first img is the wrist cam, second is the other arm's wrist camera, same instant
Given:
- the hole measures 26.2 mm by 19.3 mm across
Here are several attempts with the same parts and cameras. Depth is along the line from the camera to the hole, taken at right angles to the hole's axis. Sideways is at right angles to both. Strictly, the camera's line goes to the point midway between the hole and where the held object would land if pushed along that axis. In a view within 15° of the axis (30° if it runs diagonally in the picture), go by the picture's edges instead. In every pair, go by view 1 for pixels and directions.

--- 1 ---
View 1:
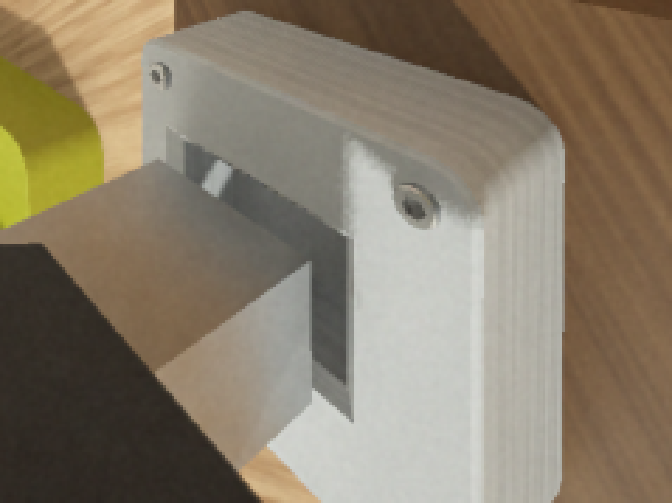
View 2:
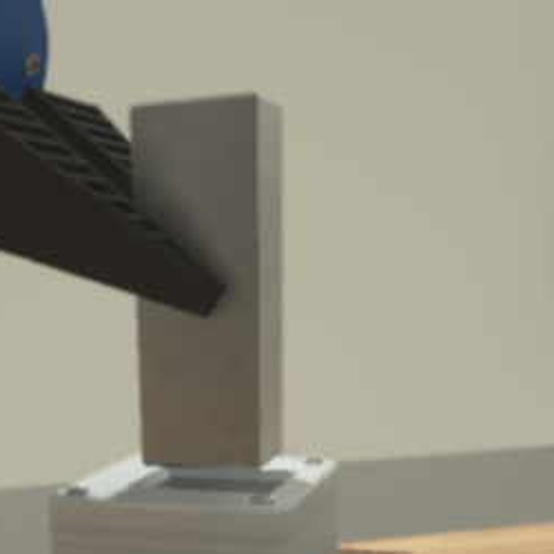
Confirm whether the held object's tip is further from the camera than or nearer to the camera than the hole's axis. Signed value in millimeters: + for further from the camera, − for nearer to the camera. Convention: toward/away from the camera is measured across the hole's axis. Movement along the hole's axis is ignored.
0.0
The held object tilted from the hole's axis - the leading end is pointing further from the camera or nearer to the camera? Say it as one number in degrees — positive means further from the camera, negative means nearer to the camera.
0.0
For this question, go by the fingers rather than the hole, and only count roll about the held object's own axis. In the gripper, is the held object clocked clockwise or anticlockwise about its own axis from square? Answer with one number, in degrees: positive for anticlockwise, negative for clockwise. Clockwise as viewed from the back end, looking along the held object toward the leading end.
0.0
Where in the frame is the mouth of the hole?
[245, 252]

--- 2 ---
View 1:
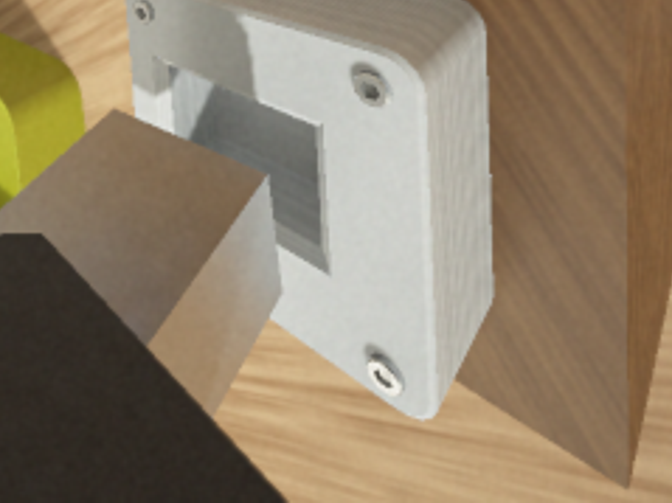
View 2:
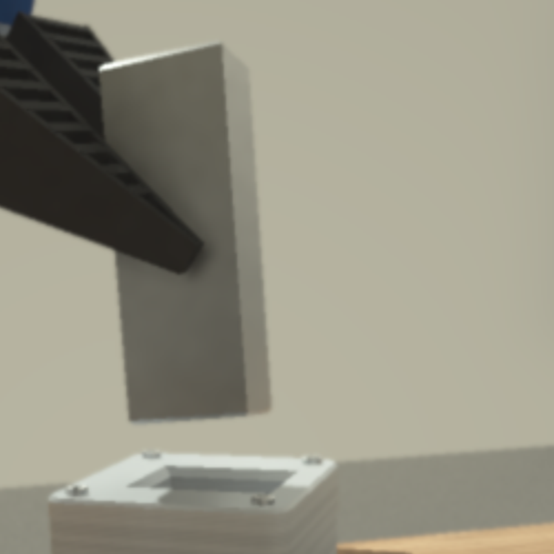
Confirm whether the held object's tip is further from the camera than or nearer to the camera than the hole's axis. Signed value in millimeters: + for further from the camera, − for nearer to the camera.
-2.3
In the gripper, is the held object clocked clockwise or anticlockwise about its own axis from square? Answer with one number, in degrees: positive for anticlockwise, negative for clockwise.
1.1
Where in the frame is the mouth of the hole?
[231, 152]

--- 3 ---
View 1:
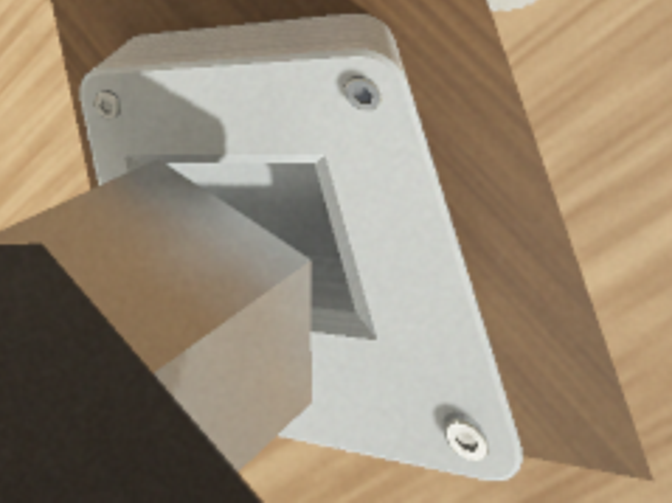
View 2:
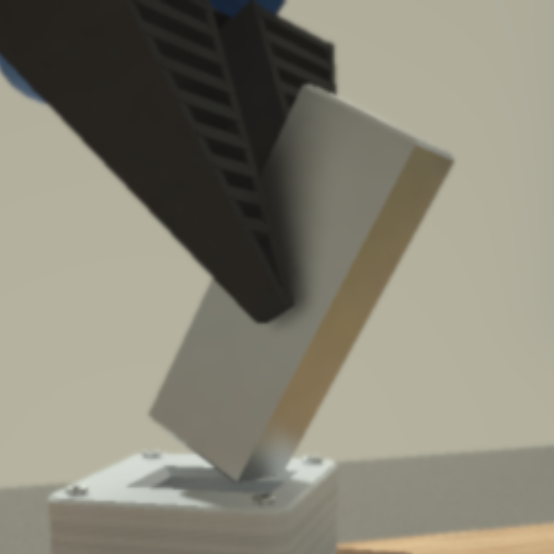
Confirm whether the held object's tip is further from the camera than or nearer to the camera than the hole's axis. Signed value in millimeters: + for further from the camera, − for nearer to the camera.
0.1
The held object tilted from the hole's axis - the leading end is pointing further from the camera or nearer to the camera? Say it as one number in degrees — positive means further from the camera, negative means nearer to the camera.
-12.8
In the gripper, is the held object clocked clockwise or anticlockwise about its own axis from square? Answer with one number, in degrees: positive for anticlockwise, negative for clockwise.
0.0
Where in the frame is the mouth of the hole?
[237, 237]

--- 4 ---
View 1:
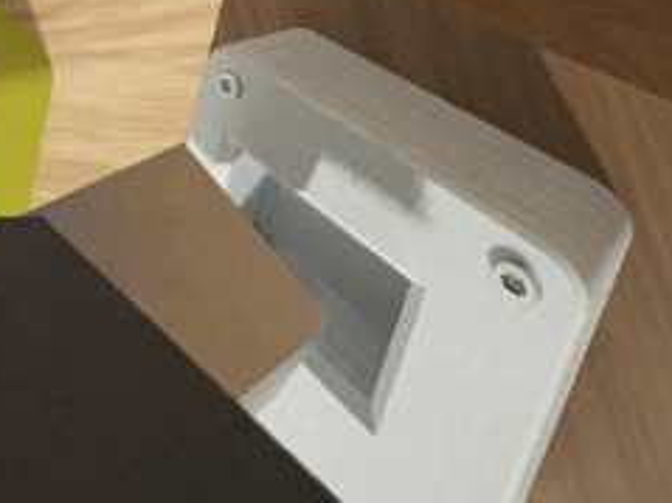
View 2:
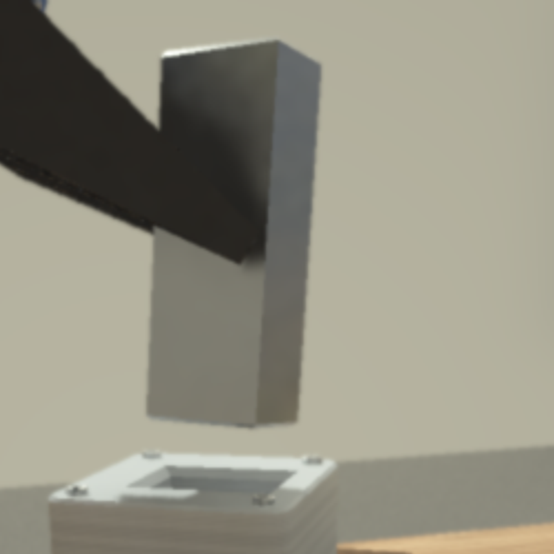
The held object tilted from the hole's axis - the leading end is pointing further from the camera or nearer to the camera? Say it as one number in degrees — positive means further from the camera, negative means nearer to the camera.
-6.3
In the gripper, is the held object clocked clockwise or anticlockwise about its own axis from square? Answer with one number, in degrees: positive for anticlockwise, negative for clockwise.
-25.3
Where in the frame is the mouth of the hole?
[289, 265]

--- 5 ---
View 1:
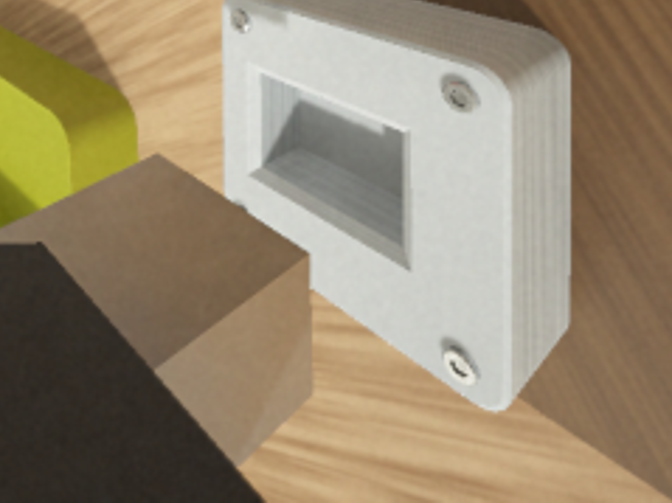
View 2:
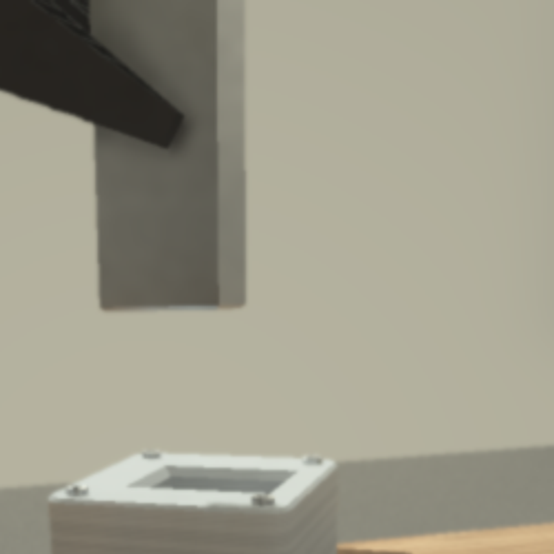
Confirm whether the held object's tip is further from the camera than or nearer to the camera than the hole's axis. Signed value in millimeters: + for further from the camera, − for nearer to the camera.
-5.5
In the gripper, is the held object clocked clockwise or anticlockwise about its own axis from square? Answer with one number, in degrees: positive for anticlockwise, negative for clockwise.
0.0
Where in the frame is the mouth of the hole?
[318, 154]

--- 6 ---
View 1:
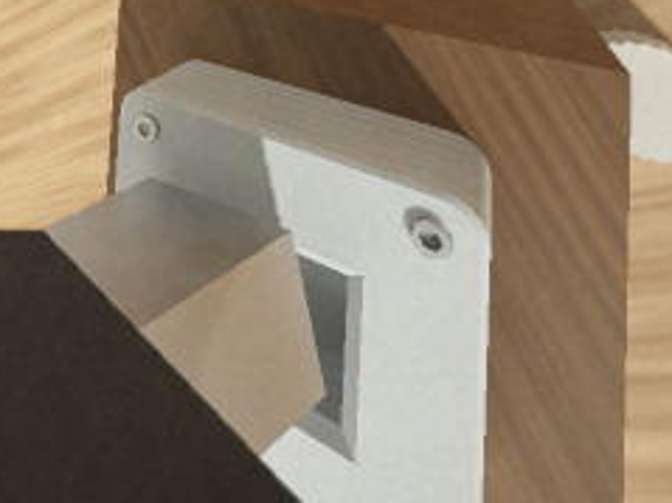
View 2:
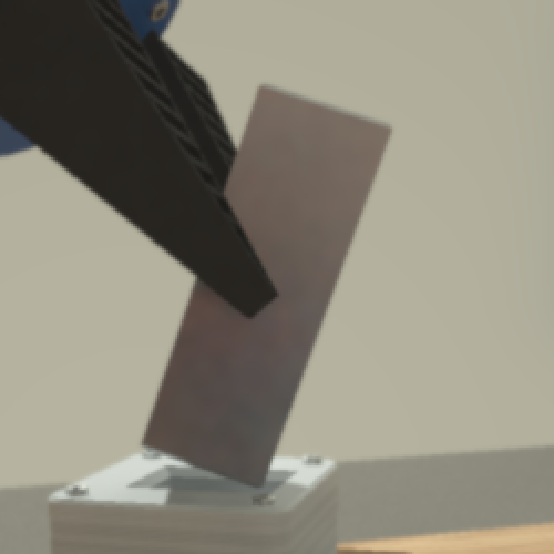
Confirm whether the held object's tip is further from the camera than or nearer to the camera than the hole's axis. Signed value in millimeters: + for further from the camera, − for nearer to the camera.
-6.5
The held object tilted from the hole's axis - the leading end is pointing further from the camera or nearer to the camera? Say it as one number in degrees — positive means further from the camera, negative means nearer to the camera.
-14.8
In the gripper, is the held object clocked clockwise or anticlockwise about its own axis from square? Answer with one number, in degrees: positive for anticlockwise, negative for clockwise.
14.0
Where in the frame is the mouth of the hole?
[239, 304]
